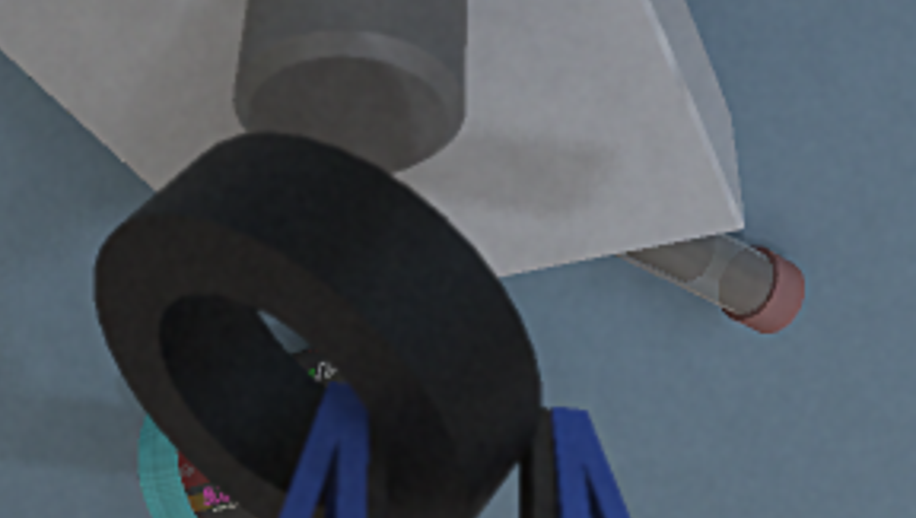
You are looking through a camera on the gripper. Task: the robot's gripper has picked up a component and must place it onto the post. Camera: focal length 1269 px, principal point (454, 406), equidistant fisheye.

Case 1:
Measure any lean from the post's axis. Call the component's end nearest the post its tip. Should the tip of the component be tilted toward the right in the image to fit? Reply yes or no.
no
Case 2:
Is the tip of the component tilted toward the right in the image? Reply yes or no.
yes
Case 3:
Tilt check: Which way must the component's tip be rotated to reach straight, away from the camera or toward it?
The tip must be rotated 12° toward the camera.
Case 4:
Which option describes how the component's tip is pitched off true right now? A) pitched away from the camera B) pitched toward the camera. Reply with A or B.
A
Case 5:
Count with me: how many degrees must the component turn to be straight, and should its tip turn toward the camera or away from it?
12 degrees, toward the camera.
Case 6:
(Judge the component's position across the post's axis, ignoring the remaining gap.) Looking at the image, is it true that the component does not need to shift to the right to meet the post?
Yes
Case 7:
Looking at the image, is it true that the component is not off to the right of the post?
No
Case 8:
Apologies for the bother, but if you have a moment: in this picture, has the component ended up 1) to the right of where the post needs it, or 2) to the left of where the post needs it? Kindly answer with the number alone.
1
